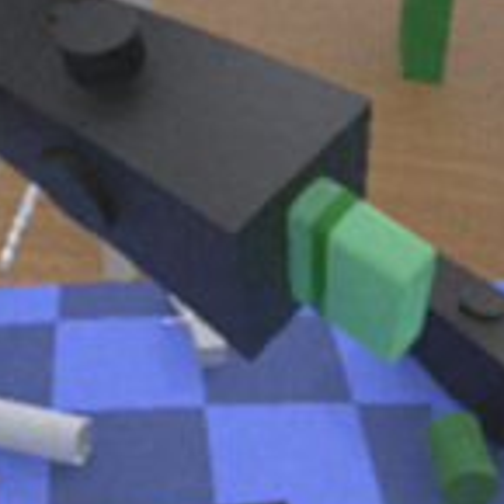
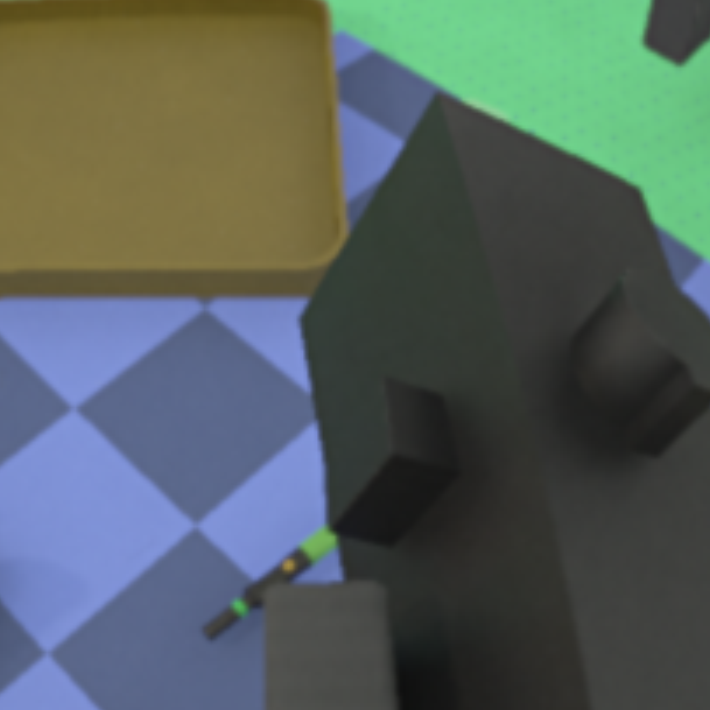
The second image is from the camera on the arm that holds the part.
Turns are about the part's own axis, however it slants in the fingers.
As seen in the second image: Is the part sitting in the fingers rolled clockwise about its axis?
yes
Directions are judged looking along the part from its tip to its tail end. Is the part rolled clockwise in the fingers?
no
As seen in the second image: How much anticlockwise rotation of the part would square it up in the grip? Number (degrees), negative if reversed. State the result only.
+23
